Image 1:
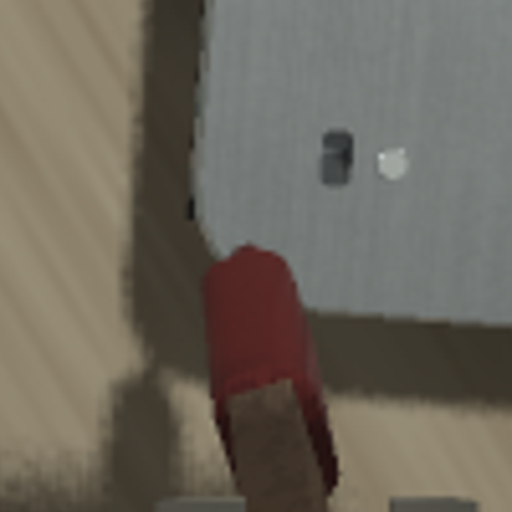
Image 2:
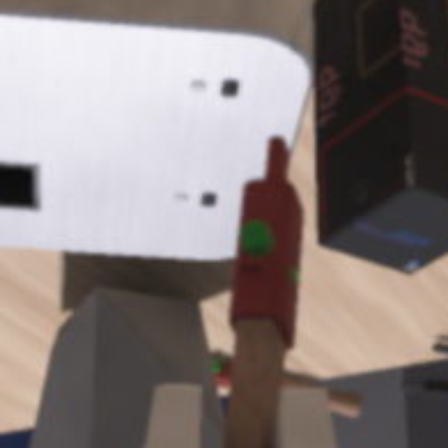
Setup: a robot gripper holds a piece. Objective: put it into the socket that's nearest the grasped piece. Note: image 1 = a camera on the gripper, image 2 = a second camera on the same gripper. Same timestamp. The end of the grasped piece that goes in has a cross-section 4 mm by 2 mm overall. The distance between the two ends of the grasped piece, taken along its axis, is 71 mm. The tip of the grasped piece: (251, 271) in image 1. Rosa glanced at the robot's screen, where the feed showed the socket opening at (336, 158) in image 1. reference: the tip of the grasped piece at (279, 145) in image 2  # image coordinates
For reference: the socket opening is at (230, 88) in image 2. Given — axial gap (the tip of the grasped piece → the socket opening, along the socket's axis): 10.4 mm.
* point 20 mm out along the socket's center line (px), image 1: (341, 264)
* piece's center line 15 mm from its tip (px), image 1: (266, 374)
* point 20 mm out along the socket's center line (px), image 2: (226, 236)
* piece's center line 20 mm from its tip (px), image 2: (264, 304)
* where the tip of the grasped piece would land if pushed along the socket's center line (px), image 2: (278, 70)
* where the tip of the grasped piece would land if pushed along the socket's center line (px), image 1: (254, 216)
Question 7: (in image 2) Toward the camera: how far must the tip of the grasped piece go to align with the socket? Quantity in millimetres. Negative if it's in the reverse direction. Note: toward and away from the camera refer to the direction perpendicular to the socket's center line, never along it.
-4.0
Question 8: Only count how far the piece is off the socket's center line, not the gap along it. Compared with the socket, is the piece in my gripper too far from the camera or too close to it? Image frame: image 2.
It's too close to the camera.
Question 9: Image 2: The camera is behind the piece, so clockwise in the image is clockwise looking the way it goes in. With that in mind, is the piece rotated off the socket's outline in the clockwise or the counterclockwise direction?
It's rotated off in the counterclockwise direction.
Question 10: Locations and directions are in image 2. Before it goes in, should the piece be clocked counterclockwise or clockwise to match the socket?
clockwise
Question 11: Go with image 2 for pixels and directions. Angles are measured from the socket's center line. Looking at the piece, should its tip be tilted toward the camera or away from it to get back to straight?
toward
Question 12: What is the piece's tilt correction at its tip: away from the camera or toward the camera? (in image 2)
The tip needs 2° toward the camera.
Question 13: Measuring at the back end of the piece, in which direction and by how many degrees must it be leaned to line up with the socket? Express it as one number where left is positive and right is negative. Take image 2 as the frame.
-5°
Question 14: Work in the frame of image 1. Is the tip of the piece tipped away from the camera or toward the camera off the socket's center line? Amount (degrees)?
2° toward
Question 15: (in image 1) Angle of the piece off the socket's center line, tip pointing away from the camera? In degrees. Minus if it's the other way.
-2
